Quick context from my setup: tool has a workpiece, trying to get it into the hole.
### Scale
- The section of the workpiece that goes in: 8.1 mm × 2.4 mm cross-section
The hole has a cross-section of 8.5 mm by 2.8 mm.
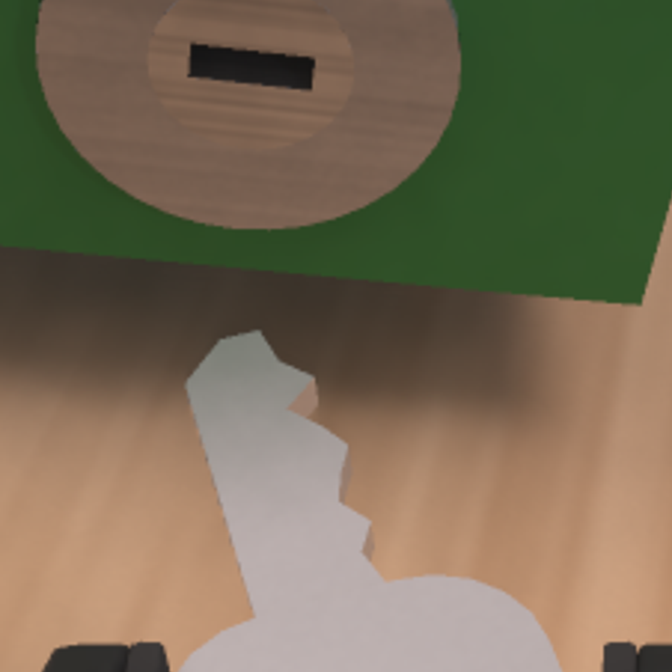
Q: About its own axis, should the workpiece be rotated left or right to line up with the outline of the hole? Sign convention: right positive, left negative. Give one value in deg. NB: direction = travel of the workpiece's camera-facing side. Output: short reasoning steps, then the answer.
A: Across its tip, its midline runs from (223, 353) to (261, 344)
Matched to the hole, that would run from (223, 350) to (261, 347)
So it's rolled about 12° left
So: +12
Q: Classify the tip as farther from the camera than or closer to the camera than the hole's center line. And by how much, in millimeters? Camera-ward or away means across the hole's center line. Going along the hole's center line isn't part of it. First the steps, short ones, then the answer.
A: Tip at (242, 348), hole at (251, 67)
Gap along the axis ≈ 25.3 mm
Pushed straight in, it lands at (249, 106)
Its miss has a component of 39.5 px farther from the camera
Scale that way ≈ 11.8 px/mm
Offset = 39.5 / 11.8 = 3.3 mm
So: farther, 3.3 mm
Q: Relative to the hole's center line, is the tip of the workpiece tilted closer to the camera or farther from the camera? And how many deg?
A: closer, 1°
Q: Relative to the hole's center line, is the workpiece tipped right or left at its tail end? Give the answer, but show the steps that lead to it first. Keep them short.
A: Tip at (242, 348)
20 mm back along its center line: (320, 586)
If it were straight, that would be at (235, 589)
The difference has a component of 85.0 px right
At about 17.96 px/mm, that's 85.0 / 17.96 = 4.7 mm
Its tail end leans asin(4.7 / 20) = 14° that way, so its tip points left
So: right
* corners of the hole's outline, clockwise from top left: (190, 42), (315, 57), (311, 90), (187, 76)
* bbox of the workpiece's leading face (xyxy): [220, 330, 264, 366]
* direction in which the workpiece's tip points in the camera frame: [-0.34, -0.72, 0.61]
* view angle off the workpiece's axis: 45°
